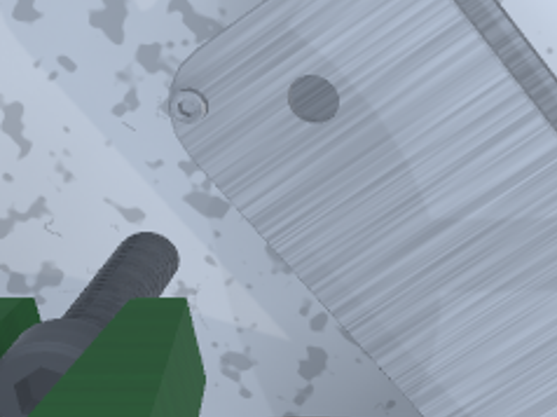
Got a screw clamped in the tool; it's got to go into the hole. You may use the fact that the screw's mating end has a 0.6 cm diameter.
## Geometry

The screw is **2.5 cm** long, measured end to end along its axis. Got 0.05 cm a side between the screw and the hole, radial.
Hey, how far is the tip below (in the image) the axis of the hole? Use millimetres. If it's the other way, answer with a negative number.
+1.8

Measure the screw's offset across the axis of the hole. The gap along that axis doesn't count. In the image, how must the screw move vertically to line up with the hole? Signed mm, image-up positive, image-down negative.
+1.8 mm

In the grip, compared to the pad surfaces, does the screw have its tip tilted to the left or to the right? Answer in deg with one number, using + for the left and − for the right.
+8

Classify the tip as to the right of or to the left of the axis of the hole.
left

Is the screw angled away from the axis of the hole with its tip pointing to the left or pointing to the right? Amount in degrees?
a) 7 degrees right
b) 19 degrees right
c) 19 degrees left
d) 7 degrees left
d

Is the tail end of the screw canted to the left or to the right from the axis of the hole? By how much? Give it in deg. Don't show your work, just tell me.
right, 7 degrees
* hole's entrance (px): (313, 99)
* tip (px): (149, 257)
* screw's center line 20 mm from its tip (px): (71, 363)
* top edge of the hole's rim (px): (310, 74)
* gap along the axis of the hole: 42.6 mm
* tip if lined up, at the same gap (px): (176, 240)
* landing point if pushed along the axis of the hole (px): (292, 112)
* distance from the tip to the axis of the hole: 3.5 mm
